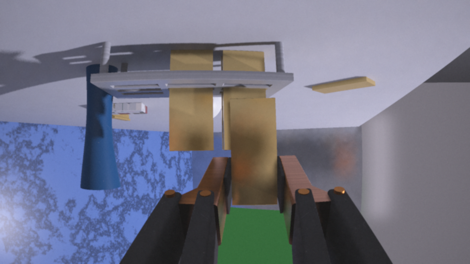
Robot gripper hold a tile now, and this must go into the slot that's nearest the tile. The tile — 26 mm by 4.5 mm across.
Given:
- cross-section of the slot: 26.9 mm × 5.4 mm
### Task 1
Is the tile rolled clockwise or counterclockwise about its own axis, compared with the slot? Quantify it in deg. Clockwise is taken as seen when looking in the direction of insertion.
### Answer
Counterclockwise, 13 deg
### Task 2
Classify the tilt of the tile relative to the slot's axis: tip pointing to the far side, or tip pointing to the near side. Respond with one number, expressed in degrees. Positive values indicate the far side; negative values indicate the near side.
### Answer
0
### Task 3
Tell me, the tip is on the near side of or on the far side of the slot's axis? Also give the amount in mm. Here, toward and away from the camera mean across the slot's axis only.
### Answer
Can't tell exactly from this view: probably between 3.0 mm to the near side and 8.0 mm to the far side. A closer look or another angle would help.
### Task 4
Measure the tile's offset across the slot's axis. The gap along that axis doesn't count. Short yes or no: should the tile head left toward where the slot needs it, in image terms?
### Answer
Yes
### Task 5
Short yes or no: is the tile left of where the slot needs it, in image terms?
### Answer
No
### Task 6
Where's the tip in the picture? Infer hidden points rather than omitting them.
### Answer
(252,98)
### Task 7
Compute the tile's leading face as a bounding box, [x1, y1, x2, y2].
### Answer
[229, 97, 275, 100]
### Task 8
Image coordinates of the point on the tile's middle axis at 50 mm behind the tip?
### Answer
(254,185)
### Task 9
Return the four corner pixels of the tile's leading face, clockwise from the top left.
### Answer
(229,98), (275,97), (274,98), (230,100)
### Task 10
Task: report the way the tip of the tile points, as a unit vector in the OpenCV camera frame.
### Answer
[-0.02, -1.00, 0.05]
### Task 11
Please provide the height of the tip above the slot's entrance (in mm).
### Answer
7.4 mm
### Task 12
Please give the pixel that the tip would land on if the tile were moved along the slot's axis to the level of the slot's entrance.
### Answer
(252,86)
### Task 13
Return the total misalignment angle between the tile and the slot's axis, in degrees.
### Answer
0 deg
